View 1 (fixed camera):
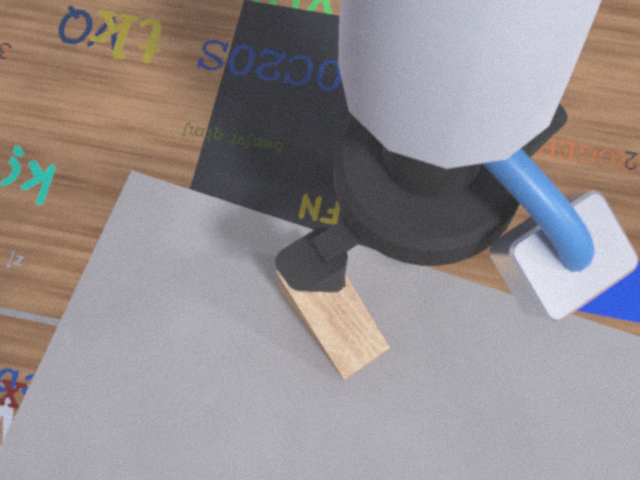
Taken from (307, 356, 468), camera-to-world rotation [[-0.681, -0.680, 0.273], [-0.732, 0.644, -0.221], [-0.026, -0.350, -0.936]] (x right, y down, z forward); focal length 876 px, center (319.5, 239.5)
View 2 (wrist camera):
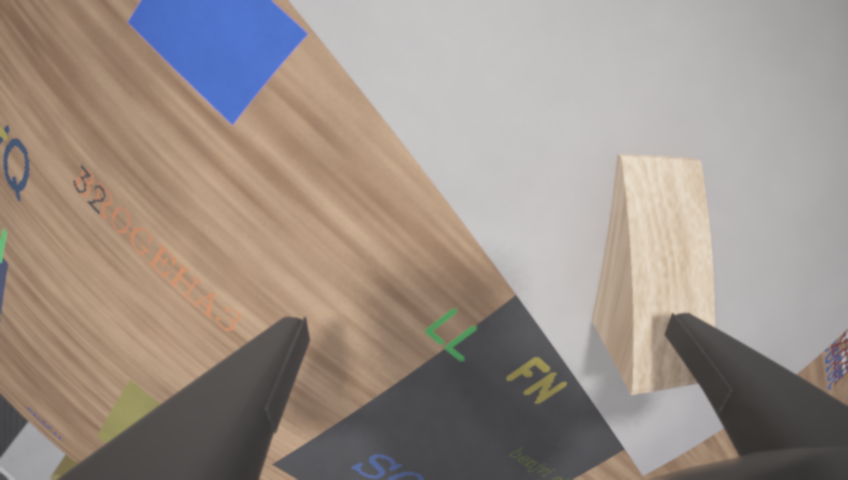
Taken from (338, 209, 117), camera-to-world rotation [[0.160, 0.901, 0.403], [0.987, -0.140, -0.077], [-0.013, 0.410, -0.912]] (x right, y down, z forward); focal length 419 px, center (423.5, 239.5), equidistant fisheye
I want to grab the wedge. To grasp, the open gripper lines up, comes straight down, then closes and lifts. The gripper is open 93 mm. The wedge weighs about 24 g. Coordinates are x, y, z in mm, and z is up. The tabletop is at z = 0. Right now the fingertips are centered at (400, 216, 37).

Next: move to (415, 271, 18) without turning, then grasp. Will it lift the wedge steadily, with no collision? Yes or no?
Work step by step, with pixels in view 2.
Open fingertips: (524, 305) and (761, 294)
Their height above the table: 18 mm
Way in: clear.
The fingers overlap it by 14 mm from their tips.
Width at the pads: 29 mm
Once gripped, the pads press on it head-on.
Weight: about 24 g
Center of mass: (657, 285), 3 mm horizontally from the middle of where it's gripped
The pads can hold that.
Answer: Yes

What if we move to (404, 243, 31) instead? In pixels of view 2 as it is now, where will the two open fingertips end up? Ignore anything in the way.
(418, 316) and (727, 305)

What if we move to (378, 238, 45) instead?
(370, 249) and (761, 250)
